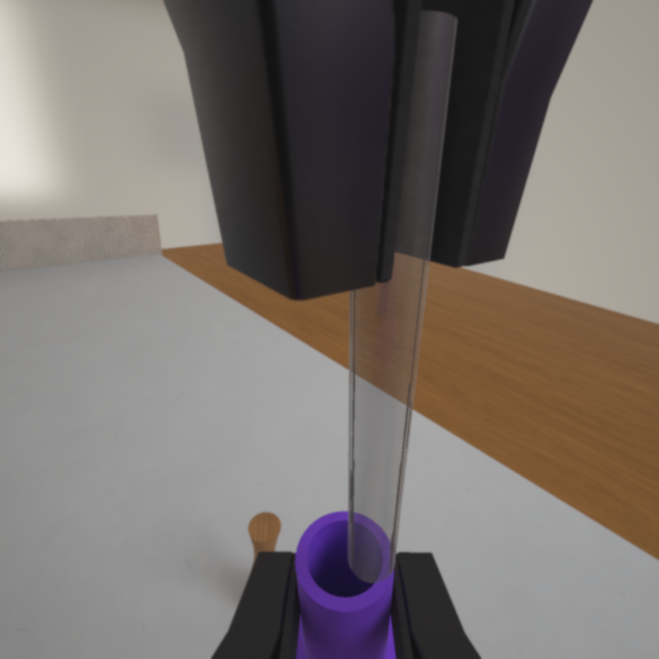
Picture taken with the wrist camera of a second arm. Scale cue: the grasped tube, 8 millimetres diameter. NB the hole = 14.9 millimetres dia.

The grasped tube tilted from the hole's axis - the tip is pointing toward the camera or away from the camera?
away
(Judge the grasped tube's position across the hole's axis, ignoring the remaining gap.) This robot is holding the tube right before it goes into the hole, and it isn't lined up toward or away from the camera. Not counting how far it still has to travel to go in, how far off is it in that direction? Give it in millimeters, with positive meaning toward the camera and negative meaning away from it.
+6 mm
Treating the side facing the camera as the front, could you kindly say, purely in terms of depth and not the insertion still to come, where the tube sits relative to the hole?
In front of it
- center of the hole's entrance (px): (344, 555)
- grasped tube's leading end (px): (371, 557)
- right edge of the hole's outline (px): (382, 557)
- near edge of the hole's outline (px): (342, 597)
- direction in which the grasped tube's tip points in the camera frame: [0.02, 0.88, 0.48]
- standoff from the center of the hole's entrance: 9 mm
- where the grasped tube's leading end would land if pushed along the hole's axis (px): (370, 588)
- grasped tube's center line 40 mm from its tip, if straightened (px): (379, 354)
